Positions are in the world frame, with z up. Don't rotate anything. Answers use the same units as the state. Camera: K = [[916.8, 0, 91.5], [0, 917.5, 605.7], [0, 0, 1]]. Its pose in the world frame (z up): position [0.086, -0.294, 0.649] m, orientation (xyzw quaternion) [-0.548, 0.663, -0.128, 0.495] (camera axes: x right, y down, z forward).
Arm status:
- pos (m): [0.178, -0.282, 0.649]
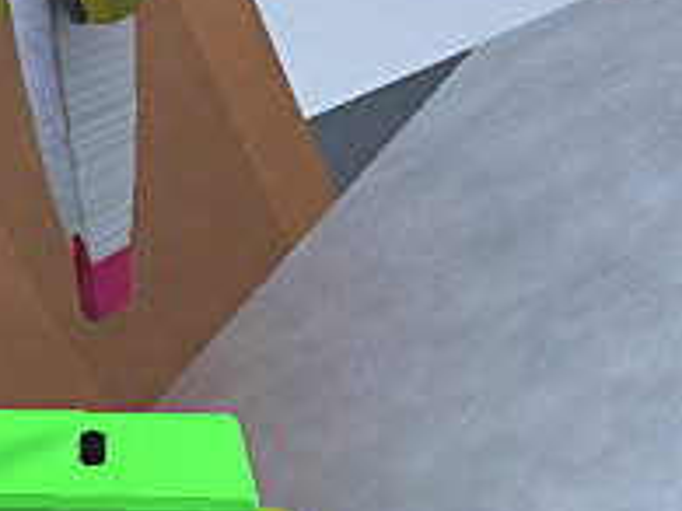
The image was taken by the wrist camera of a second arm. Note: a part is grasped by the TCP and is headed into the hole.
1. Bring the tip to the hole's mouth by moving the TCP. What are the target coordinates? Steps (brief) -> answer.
Now at [0.178, -0.282, 0.649]
Move by [-0.008, 0.007, -0.010]
x: 0.178 - 0.008 = 0.170
y: -0.282 + 0.007 = -0.275
z: 0.649 - 0.010 = 0.639
Answer: [0.170, -0.275, 0.639]
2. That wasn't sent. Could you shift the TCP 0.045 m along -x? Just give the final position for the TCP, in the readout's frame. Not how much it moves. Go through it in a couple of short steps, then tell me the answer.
Now at [0.178, -0.282, 0.649]
Move by [-0.045, 0.000, 0.000]
x: 0.178 - 0.045 = 0.133
y: -0.282 + 0.000 = -0.282
z: 0.649 + 0.000 = 0.649
Answer: [0.133, -0.282, 0.649]
